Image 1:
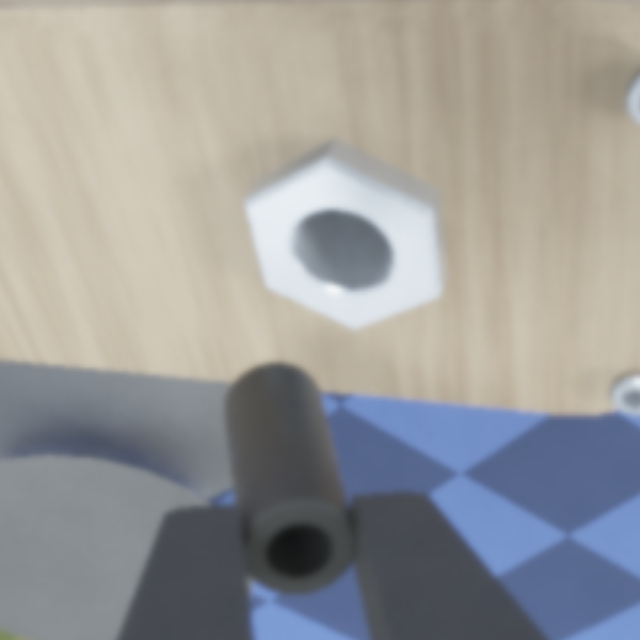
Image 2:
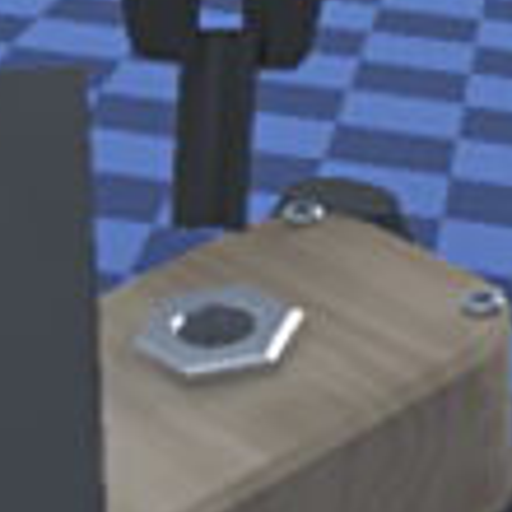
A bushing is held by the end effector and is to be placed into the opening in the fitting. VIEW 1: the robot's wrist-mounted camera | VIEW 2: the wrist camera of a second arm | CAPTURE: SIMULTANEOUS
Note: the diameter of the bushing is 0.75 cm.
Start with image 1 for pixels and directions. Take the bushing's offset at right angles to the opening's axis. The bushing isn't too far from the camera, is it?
Yes, it is.

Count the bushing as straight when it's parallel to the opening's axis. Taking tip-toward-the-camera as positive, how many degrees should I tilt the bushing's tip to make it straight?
28 degrees

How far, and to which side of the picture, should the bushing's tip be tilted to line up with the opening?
16° to the right

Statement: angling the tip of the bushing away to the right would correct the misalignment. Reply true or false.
true
